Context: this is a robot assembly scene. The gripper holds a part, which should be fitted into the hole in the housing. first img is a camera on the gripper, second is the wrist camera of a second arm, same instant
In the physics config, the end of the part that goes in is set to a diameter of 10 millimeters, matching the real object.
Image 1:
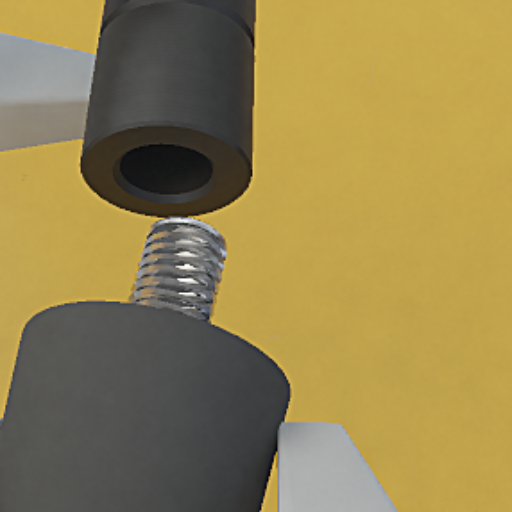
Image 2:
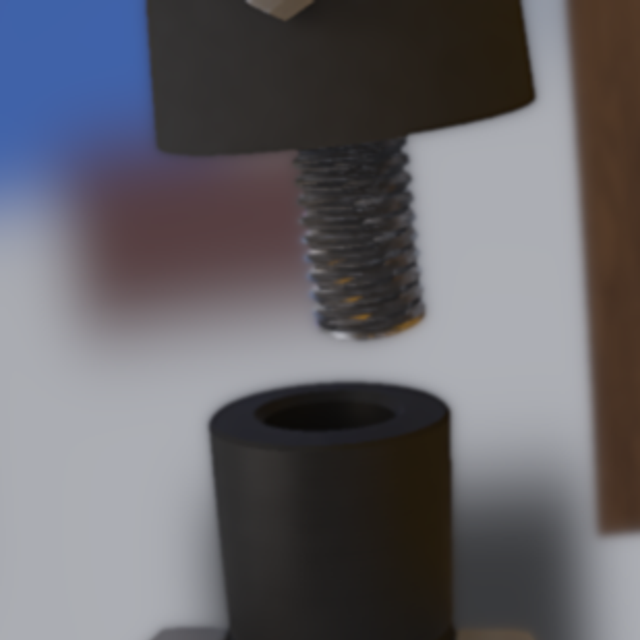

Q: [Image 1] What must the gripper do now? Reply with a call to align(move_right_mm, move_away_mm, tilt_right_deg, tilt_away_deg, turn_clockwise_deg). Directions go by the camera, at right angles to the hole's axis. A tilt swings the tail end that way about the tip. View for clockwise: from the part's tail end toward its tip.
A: align(-3.2, -3.1, 10, 3, 0)
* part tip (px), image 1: (188, 239)
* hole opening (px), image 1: (165, 175)
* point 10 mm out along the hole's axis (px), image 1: (160, 247)
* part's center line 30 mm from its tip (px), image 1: (129, 475)
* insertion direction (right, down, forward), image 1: [-0.01, -0.91, 0.42]
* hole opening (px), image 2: (329, 409)
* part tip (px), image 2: (371, 322)
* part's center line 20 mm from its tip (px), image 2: (342, 87)
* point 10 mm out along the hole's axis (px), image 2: (324, 291)
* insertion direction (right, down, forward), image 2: [0.00, 0.93, 0.37]
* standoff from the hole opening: 6.8 mm
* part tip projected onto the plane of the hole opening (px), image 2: (373, 400)
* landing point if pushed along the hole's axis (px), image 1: (191, 190)
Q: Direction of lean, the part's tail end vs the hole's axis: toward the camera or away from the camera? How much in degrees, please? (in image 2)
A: toward, 9°
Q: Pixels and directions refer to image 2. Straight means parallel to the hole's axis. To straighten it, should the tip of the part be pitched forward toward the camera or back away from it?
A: The tip should be pitched forward toward the camera.
